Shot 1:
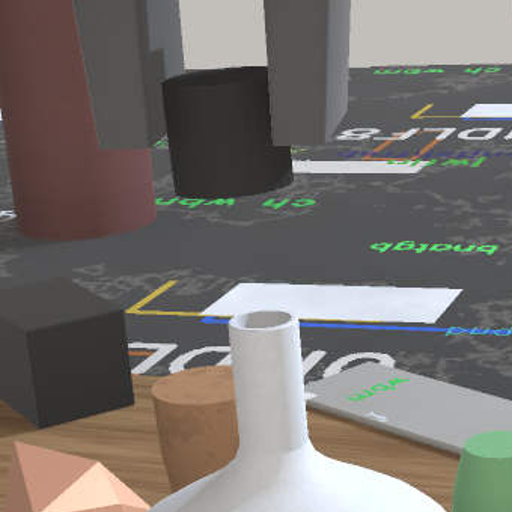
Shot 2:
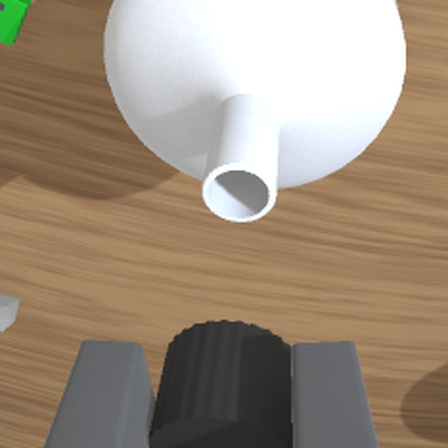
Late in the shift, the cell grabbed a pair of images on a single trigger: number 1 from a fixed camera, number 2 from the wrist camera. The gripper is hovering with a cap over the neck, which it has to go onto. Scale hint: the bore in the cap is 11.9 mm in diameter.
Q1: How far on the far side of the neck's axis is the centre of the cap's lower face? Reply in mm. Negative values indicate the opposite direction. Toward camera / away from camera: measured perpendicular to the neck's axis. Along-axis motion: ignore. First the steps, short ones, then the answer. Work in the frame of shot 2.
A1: Shot 2: leading end at (232, 363), neck at (238, 194)
Shot 1: leading end at (234, 185), neck at (263, 319)
Let g be the gap along the axis, d the offset away from shot 2's camera, and s the offset to the right in shot 2
s ≈ 1.3 mm
In shot 2 it looks 21.3 mm out along the axis: 0.61 g + 0.79 d - 0.01 s = 21.3
In shot 1 it looks 18.2 mm out along the axis: 0.95 g - 0.28 d - 0.1 s = 18.2
Solving: g = 22.2 mm, d = 9.8 mm
Answer: 9.8

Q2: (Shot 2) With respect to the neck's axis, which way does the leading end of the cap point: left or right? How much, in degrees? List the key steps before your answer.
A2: Leading end at (232, 363)
10 mm back along its center line: (224, 426)
If it were straight, that would be at (226, 427)
The difference has a component of 2.5 px left
At about 9.01 px/mm, that's 2.5 / 9.01 = 0.3 mm
Its tail end leans asin(0.3 / 10) = 2° that way, so its leading end points right
Answer: right, 2 degrees

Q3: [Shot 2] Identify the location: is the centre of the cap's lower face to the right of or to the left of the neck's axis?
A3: right

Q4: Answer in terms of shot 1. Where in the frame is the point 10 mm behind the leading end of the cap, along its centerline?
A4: (225, 111)

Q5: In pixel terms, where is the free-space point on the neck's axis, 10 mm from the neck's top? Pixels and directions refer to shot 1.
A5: (256, 252)

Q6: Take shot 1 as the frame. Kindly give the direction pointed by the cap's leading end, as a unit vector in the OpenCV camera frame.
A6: [0.09, 0.94, 0.31]

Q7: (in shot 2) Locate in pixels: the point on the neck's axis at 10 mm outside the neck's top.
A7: (233, 241)

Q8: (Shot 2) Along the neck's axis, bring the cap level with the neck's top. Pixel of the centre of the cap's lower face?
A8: (242, 248)

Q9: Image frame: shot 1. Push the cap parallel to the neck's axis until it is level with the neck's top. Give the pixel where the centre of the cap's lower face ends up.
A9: (249, 341)

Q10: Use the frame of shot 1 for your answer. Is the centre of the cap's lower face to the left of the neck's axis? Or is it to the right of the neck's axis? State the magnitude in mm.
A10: left, 2.2 mm

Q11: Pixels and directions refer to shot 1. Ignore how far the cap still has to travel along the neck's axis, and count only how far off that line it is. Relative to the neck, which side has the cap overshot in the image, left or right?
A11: Left
